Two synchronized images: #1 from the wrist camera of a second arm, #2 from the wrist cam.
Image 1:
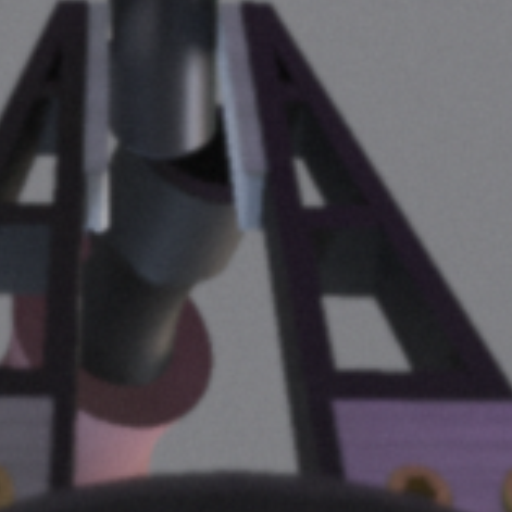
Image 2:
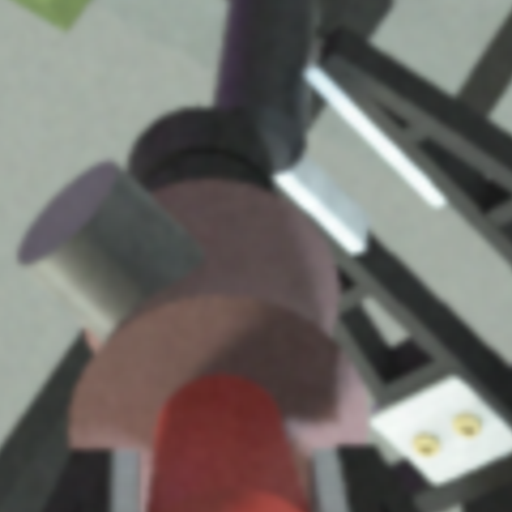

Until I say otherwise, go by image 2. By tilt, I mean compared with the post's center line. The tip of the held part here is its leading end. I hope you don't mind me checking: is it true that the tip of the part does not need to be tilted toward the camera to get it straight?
No
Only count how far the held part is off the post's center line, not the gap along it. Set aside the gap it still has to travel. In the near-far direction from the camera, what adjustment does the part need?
Move it nearer the camera.
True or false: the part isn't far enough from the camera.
False
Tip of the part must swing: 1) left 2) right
2
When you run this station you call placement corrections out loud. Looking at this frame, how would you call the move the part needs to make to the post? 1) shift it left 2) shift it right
2
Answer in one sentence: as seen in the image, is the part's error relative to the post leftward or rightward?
Its error is leftward.
